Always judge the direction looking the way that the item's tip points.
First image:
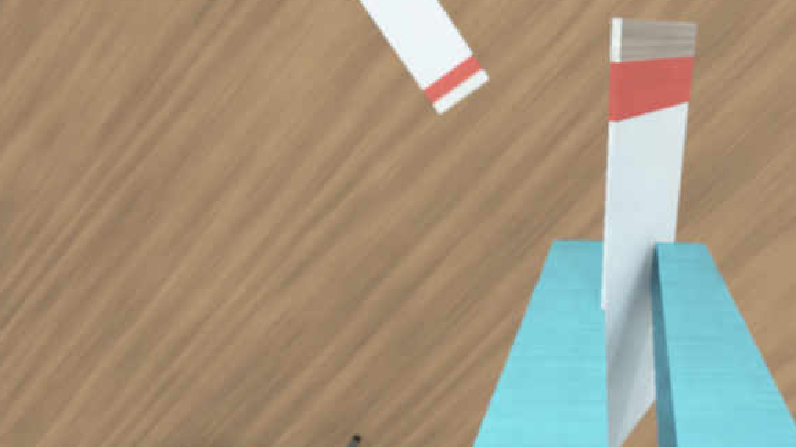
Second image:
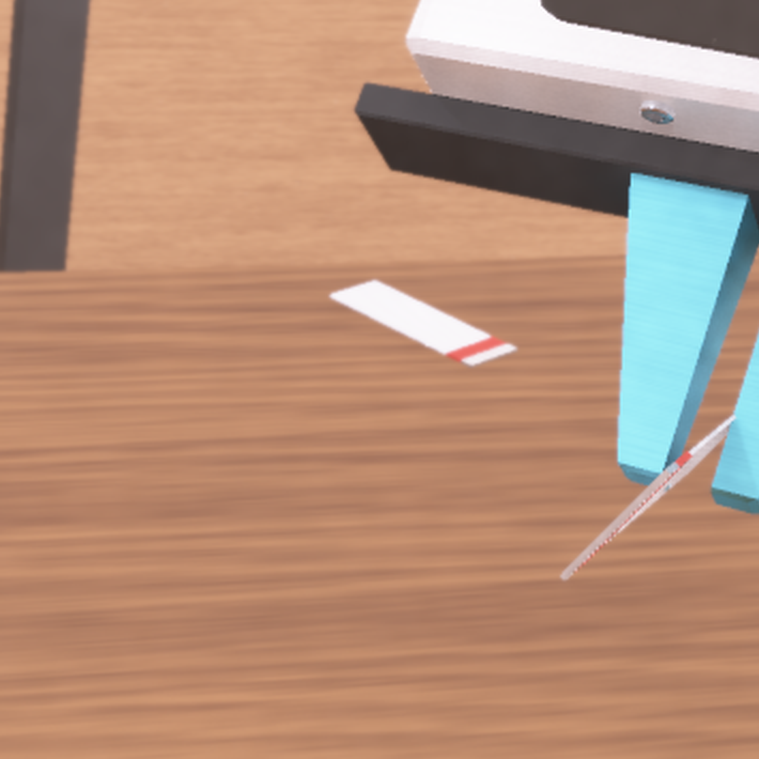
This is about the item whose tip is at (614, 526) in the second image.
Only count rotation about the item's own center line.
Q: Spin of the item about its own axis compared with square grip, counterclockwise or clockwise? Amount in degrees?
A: Counterclockwise, 31°
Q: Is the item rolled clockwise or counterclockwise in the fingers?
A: Counterclockwise
